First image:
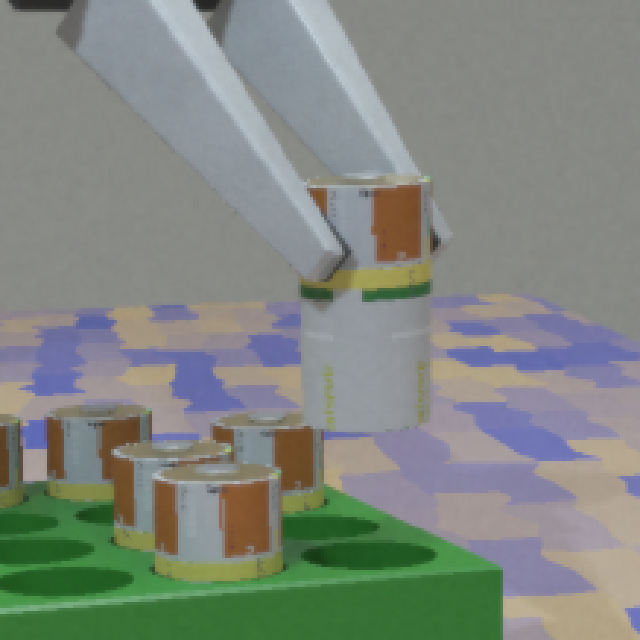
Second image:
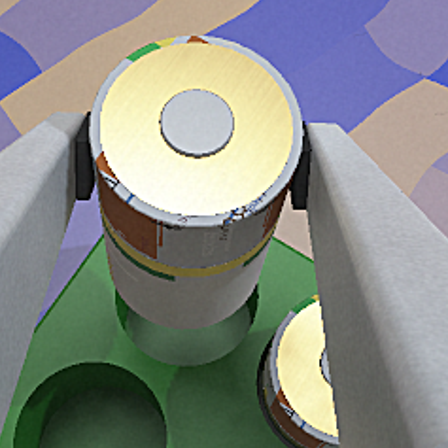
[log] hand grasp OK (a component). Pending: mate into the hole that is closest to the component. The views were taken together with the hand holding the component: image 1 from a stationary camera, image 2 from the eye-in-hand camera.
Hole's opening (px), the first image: (368, 554)
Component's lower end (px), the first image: (366, 420)
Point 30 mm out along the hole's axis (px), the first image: (368, 441)
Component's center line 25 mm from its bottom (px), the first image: (365, 323)
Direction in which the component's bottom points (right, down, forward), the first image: [0.05, 0.96, 0.29]
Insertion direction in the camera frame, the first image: [0.04, 0.97, 0.24]
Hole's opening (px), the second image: (186, 293)
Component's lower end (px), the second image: (185, 253)
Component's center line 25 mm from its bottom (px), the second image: (188, 210)
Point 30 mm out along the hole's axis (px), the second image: (185, 257)
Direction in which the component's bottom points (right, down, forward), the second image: [-0.05, 0.45, 0.89]
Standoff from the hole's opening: 35.3 mm
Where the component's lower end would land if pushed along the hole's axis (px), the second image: (187, 295)
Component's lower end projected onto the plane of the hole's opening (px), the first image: (366, 554)
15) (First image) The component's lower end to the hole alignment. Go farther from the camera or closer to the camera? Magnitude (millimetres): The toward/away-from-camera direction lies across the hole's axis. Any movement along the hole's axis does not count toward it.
0.3 mm closer
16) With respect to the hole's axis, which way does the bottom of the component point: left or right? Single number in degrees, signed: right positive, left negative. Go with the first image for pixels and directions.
0.3
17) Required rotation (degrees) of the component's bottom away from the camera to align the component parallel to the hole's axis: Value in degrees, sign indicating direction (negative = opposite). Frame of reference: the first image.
-2.9
